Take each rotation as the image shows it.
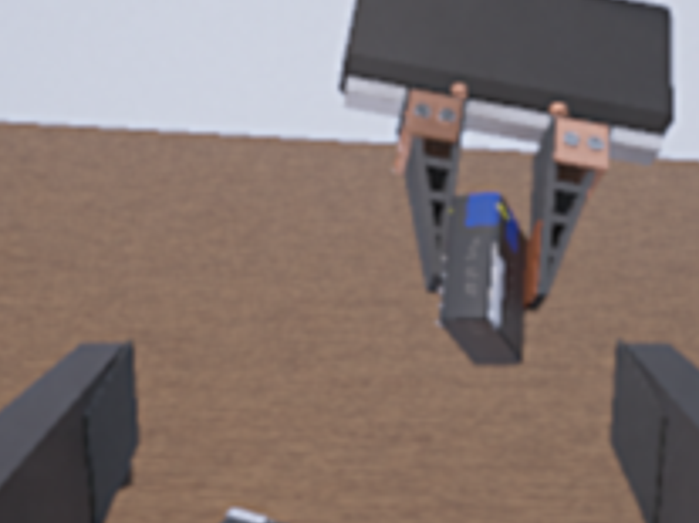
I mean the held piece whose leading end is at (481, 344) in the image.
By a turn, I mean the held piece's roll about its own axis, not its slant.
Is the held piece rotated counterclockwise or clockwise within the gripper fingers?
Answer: Counterclockwise
